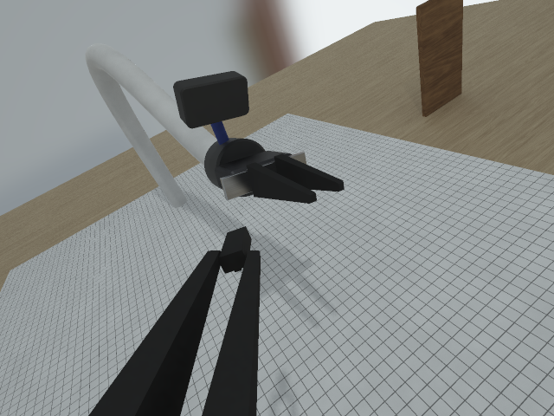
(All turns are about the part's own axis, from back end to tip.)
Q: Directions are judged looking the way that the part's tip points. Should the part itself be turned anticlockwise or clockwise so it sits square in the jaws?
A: Clockwise
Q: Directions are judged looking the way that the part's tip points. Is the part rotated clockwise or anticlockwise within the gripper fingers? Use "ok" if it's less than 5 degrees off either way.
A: Anticlockwise
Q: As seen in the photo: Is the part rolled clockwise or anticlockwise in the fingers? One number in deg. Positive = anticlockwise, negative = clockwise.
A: +19.6
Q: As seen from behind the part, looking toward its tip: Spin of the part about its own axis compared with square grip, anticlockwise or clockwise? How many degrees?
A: Anticlockwise, 19.6 degrees
